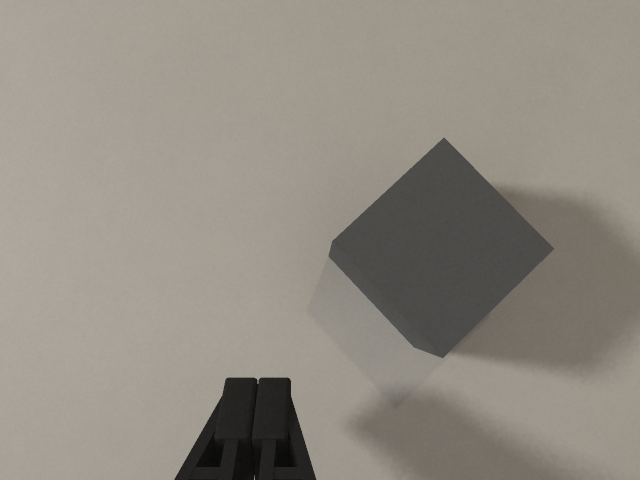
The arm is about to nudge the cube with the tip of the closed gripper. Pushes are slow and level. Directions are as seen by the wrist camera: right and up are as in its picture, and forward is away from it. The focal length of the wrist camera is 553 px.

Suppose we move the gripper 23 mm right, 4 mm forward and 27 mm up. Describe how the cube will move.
It slides, and turns clockwise by about 15° (seen from above).

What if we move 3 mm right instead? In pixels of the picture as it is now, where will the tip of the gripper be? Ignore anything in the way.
[272, 399]
